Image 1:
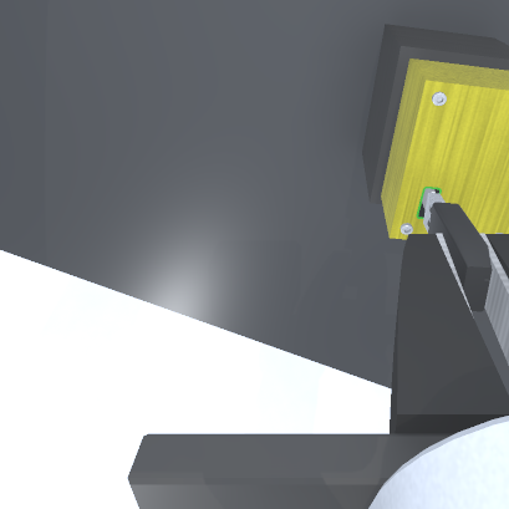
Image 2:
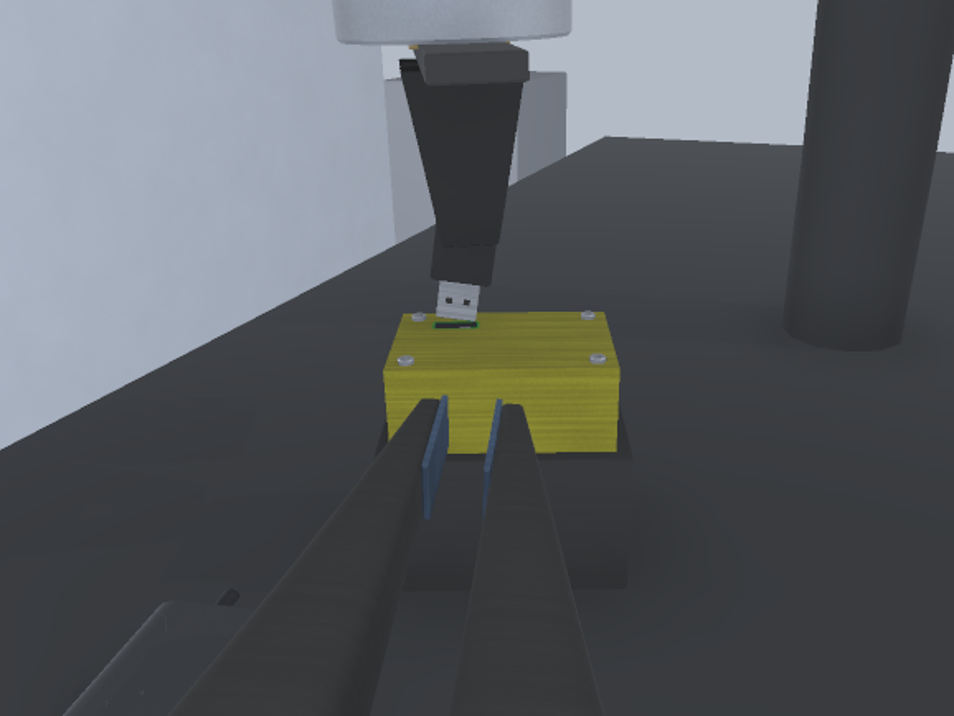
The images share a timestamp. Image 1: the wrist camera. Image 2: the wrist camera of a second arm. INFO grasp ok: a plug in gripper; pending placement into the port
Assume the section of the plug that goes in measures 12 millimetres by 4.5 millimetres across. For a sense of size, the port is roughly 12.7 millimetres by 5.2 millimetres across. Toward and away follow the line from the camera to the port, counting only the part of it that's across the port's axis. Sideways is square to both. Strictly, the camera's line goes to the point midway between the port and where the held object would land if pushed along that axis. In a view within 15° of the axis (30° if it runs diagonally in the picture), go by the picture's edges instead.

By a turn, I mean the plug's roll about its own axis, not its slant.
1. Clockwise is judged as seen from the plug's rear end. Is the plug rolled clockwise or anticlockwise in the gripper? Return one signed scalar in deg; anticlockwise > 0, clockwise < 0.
-5
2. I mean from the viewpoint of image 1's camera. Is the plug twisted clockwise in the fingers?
Yes
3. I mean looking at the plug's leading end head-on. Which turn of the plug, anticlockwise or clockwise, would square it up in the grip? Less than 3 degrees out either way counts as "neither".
Clockwise
